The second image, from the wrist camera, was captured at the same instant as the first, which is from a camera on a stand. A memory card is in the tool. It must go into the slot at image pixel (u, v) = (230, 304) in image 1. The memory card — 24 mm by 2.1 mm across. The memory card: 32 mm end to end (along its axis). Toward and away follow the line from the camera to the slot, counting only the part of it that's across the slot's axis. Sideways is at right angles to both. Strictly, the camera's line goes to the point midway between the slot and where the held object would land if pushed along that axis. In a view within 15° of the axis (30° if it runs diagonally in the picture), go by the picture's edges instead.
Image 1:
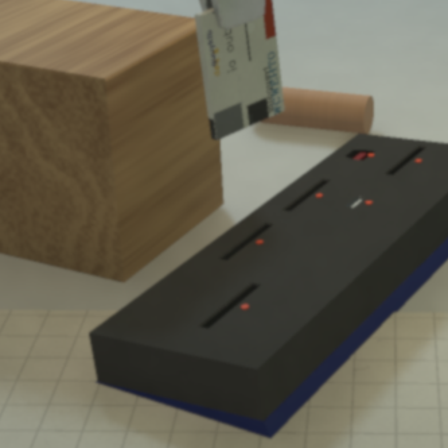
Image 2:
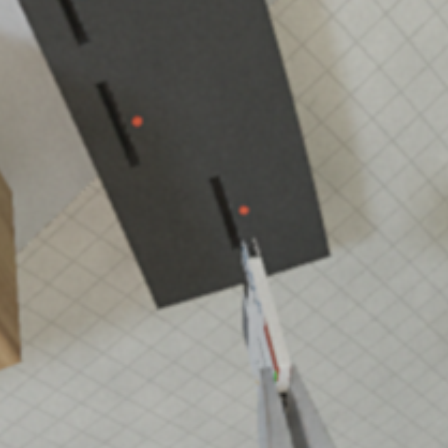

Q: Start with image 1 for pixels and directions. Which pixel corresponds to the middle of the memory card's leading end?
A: (248, 124)

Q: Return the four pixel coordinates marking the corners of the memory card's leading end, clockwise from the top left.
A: (211, 139), (279, 109), (284, 111), (217, 141)

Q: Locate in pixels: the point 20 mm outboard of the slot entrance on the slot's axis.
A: (221, 234)

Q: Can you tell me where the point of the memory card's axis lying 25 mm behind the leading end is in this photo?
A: (237, 29)

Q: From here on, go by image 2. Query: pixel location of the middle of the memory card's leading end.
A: (247, 284)

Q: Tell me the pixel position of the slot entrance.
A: (227, 215)

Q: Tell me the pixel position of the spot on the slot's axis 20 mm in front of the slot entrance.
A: (241, 266)

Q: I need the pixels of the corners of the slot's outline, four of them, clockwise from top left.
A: (210, 179), (219, 176), (242, 247), (233, 250)

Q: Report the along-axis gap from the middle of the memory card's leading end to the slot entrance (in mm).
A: 43 mm

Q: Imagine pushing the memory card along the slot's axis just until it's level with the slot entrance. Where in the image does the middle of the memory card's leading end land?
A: (213, 163)

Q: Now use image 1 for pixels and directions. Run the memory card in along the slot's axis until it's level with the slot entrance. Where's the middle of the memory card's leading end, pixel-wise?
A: (266, 277)

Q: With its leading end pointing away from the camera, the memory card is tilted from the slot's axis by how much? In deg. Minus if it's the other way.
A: 1

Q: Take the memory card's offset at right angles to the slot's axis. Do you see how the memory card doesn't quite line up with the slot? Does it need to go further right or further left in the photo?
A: It needs to go further left.

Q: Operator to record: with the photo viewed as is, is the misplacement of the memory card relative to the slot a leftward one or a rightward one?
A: Rightward

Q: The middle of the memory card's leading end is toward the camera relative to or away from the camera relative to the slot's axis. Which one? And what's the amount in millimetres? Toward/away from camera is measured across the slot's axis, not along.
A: away, 13 mm

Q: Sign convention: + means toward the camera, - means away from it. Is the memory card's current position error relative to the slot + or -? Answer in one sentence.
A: The error is -.

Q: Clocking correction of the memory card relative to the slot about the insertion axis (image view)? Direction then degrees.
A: CCW 14 deg

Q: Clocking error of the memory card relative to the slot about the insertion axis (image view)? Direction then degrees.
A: CW 14 deg
